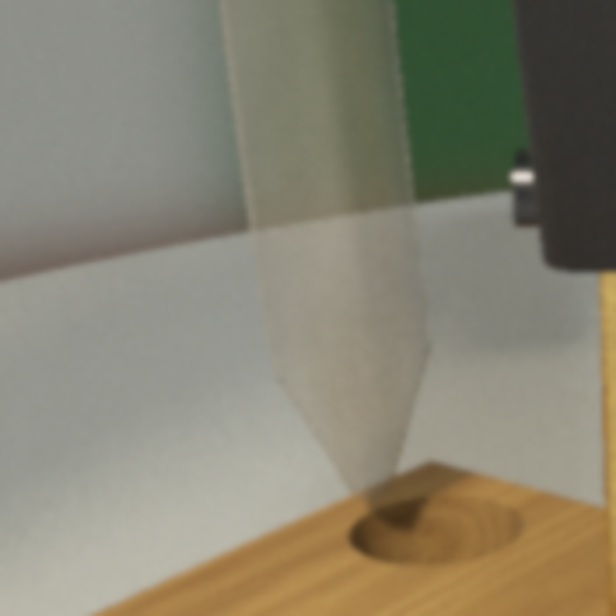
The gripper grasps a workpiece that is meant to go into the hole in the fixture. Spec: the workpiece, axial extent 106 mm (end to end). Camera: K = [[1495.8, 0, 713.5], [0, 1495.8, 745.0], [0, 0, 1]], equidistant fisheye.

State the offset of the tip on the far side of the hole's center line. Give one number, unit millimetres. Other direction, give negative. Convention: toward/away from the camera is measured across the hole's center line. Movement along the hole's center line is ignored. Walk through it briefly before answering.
Tip at [372, 490], hole at [436, 529]
Gap along the axis ≈ 3.3 mm
Pushed straight in, it lands at [374, 521]
Its miss has a component of 13.1 px to the far side
Scale that way ≈ 3.87 px/mm
Offset = 13.1 / 3.87 = 3.4 mm
=> 3.4

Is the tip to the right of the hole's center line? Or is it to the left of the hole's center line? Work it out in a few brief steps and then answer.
Tip at [372, 490], hole at [436, 529]
Gap along the axis ≈ 3.3 mm
Pushed straight in, it lands at [374, 521]
Its miss has a component of 61.0 px left
Scale that way ≈ 9.98 px/mm
Offset = 61.0 / 9.98 = 6.1 mm
=> Left
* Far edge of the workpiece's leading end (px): [372, 484]
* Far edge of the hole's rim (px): [432, 496]
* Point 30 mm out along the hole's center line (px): [420, 230]
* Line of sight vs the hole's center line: 67°
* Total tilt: 4°
